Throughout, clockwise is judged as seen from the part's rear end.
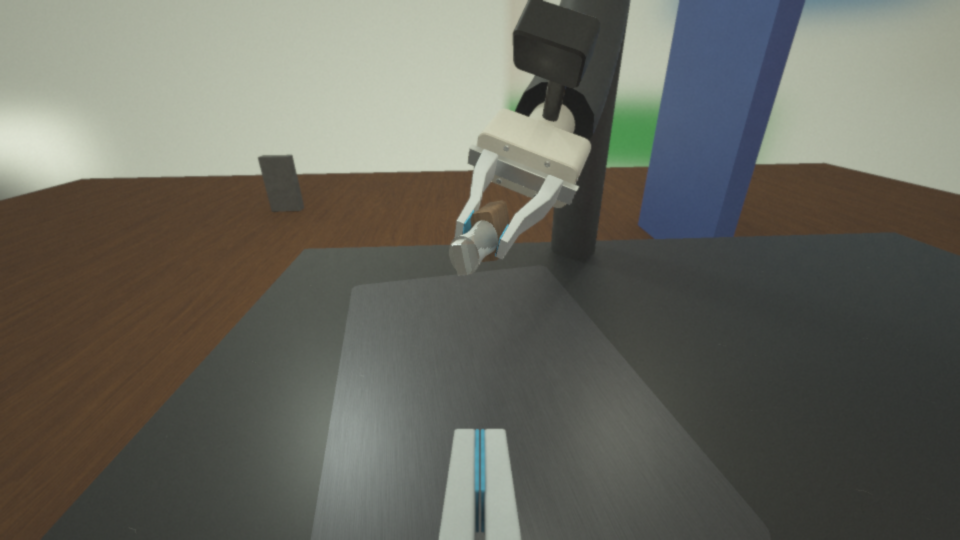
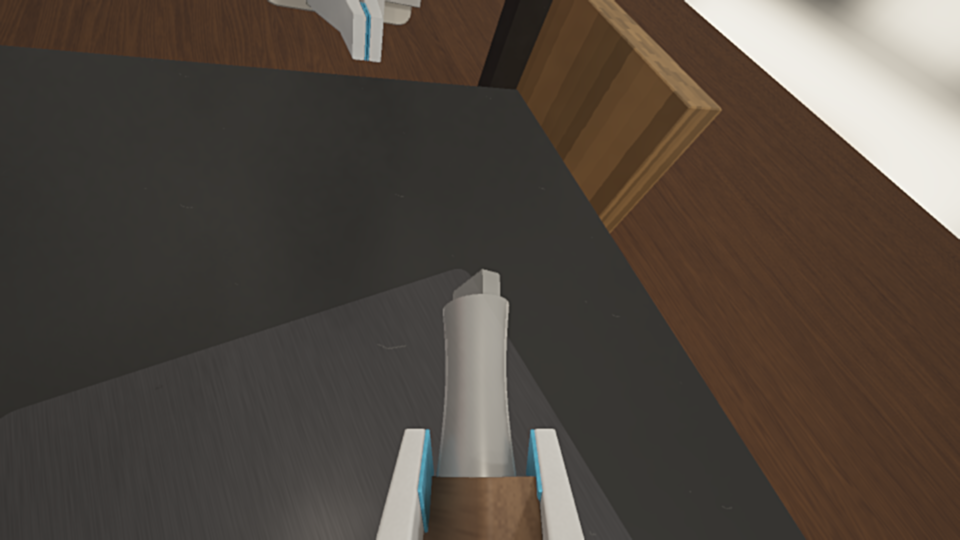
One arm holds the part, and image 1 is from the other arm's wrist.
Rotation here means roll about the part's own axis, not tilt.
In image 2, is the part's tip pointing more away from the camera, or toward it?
Away
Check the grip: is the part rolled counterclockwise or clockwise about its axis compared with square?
Clockwise
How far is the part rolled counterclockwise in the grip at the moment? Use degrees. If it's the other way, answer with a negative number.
-31
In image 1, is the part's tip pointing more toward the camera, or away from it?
Toward
